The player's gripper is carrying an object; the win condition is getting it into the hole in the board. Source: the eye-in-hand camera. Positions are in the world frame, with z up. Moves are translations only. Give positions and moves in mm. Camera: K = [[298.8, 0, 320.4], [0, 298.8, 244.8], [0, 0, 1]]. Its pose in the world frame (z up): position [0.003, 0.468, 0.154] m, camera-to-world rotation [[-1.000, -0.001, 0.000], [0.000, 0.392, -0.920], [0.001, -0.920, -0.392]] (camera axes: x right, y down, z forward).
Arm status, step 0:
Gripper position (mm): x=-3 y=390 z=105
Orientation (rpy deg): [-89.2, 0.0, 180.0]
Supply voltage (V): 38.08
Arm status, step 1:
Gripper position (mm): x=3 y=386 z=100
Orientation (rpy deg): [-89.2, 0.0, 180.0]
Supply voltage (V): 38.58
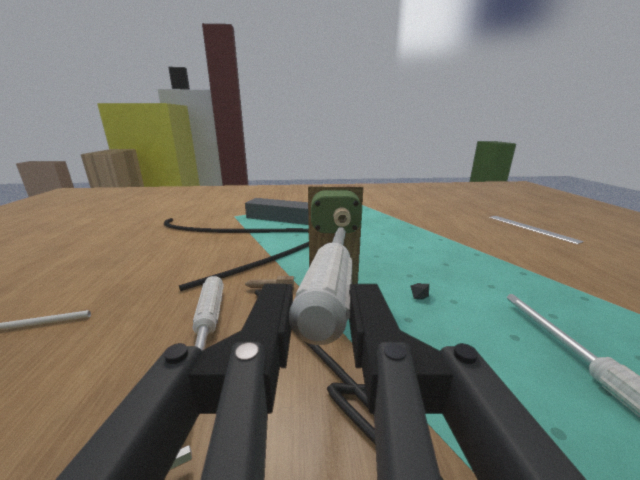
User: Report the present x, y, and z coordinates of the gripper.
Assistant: x=3 y=386 z=100

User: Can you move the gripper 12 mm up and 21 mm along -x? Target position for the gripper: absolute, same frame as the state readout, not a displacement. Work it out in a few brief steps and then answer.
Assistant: Now at x=3 y=386 z=100
Move by x=-21 y=0 z=12
x: 3 - 21 = -18
y: 386 + 0 = 386
z: 100 + 12 = 112
Answer: x=-18 y=386 z=112

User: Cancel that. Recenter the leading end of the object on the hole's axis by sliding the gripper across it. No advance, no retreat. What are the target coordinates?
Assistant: x=2 y=386 z=109
